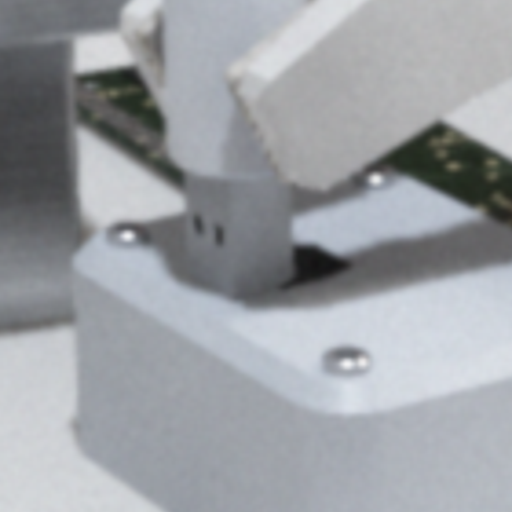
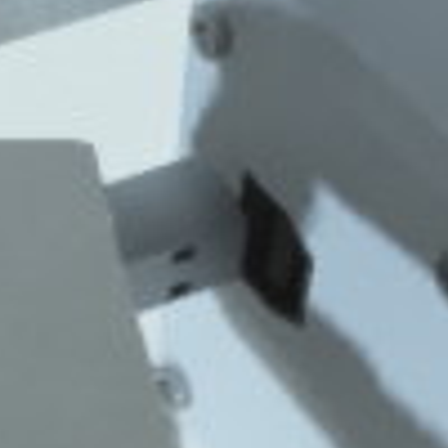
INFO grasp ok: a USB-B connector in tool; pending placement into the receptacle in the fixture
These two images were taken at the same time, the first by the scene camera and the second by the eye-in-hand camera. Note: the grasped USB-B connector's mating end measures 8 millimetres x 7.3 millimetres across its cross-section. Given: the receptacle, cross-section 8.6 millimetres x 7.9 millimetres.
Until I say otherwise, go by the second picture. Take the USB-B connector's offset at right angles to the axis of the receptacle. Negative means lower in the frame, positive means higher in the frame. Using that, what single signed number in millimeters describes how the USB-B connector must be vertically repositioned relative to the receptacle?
-3.8 mm

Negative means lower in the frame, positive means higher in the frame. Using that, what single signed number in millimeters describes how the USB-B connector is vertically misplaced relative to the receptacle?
+3.8 mm

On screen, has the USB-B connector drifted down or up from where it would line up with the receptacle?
Up

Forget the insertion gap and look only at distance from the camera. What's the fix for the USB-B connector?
Move it toward the camera.
